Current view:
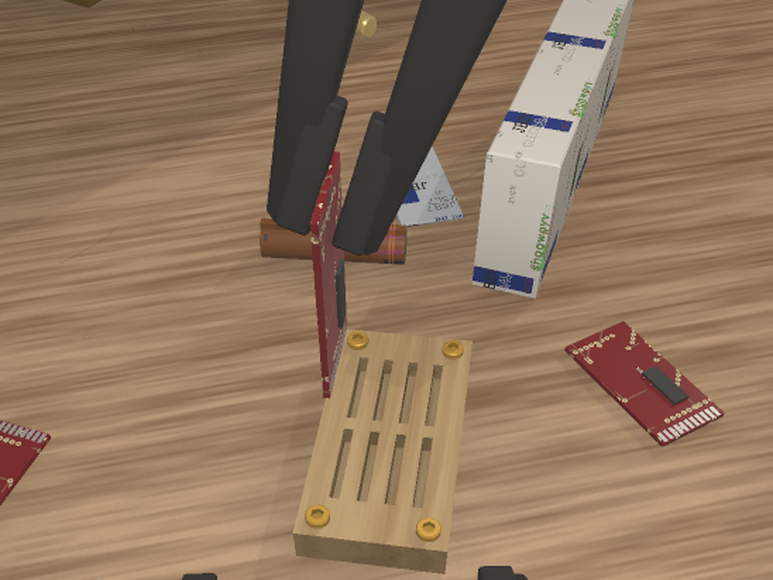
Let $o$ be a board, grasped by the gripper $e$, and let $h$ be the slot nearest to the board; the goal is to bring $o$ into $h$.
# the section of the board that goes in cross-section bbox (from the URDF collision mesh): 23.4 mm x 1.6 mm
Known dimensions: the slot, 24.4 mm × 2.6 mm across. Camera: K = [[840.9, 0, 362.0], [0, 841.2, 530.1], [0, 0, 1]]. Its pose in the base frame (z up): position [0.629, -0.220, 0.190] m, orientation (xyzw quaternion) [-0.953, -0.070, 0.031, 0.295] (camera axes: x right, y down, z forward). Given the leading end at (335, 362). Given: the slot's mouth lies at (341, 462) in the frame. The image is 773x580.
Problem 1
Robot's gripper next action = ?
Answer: It's lined up and straight, so slide it straight in.
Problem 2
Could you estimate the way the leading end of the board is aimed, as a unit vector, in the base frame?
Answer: [0.00, 0.00, -1.00]
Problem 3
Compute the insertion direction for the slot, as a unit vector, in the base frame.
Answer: [0.00, 0.00, -1.00]
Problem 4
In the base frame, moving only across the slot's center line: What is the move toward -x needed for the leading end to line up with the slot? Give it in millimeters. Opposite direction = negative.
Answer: 0.0
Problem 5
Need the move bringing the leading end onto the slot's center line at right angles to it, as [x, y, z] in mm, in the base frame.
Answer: [0.0, 0.0, 0.0]
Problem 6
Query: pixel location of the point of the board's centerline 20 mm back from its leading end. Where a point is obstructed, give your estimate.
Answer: (331, 295)
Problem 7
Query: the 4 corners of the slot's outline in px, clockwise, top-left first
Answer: (344, 428), (353, 429), (338, 497), (328, 496)
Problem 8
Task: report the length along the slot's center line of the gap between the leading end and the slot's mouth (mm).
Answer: 37.2 mm
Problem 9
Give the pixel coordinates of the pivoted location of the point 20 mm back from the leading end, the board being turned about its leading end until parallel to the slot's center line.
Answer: (331, 295)
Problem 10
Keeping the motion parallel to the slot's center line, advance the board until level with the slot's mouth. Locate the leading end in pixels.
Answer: (341, 461)
